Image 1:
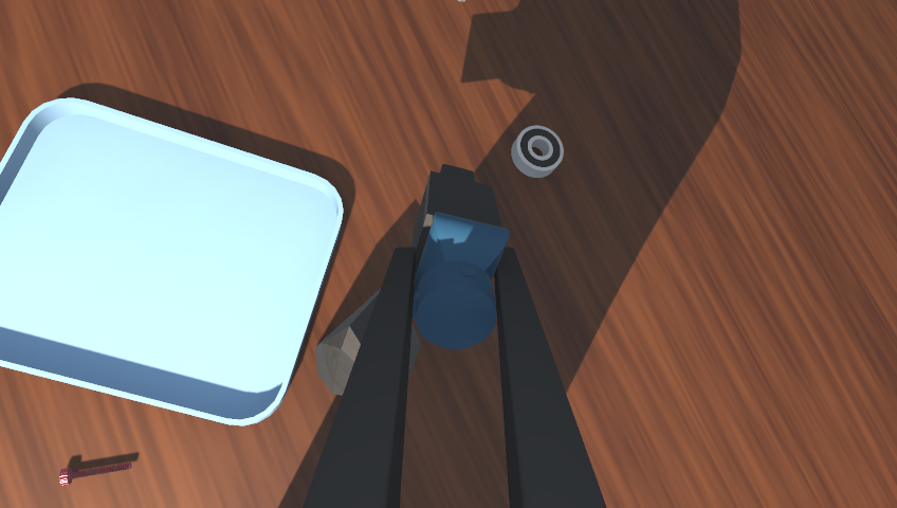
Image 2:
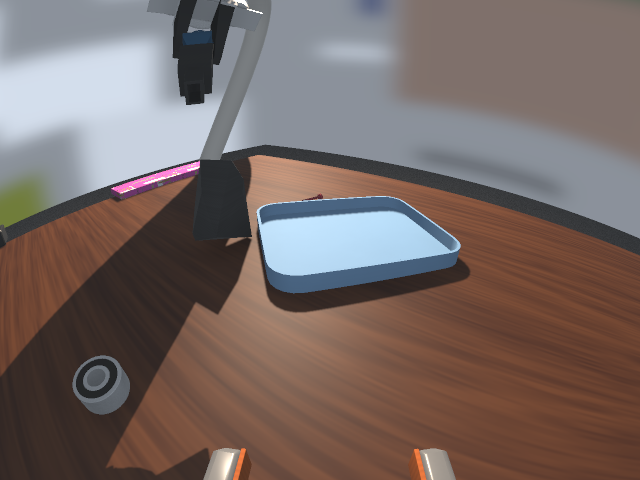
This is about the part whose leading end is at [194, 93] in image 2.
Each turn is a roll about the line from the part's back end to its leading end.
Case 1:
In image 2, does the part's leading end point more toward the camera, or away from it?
Toward
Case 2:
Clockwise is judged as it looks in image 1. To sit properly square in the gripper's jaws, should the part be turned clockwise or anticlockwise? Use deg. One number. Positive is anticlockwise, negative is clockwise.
16.2
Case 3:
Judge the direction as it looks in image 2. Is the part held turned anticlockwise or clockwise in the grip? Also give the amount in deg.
16.2° anticlockwise
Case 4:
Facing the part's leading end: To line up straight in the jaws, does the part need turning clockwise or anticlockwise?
Clockwise
